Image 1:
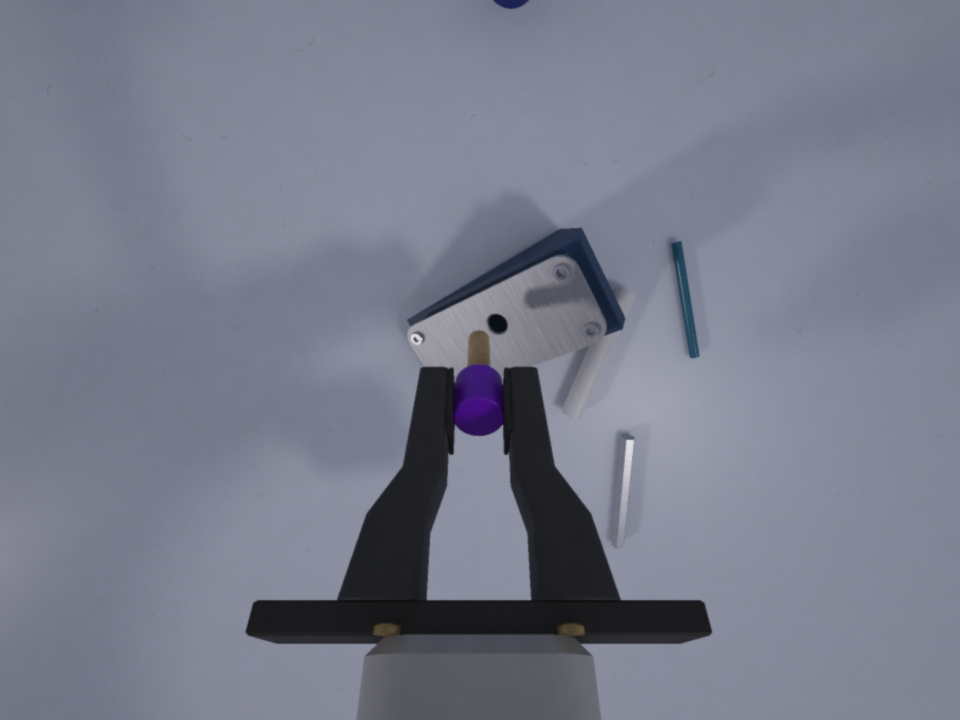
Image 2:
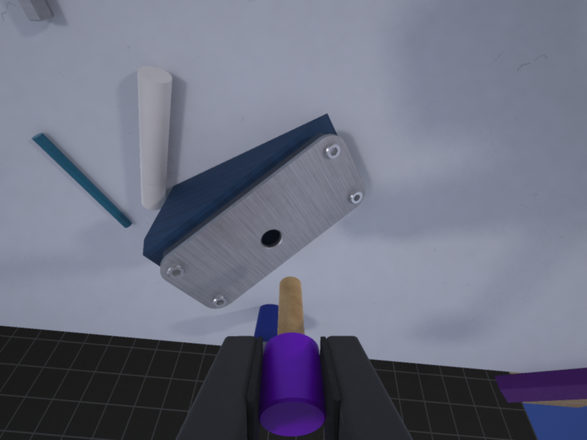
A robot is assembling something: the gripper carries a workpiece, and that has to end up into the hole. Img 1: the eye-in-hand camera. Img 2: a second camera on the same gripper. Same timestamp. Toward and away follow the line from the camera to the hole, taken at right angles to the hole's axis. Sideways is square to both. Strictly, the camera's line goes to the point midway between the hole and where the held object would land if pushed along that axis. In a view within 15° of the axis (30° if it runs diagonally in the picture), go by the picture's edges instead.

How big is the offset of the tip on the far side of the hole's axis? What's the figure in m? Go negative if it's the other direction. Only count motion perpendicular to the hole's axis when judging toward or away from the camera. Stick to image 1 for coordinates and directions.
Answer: -0.0037
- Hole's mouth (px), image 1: (496, 324)
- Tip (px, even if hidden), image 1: (478, 337)
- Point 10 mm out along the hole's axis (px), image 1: (487, 335)
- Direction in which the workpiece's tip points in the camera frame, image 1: [0.00, -0.57, 0.82]
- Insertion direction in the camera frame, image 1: [0.36, -0.48, 0.80]
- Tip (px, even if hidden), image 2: (290, 283)
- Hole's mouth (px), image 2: (271, 239)
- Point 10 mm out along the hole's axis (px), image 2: (281, 255)
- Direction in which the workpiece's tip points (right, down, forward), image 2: [-0.02, -0.48, 0.88]
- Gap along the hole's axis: 0.0199 m
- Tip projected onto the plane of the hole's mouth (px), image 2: (271, 248)
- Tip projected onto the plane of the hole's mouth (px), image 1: (498, 314)

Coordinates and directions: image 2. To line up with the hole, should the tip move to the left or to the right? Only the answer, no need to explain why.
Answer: Right

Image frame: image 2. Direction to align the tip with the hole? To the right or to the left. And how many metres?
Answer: 0.0019 m right
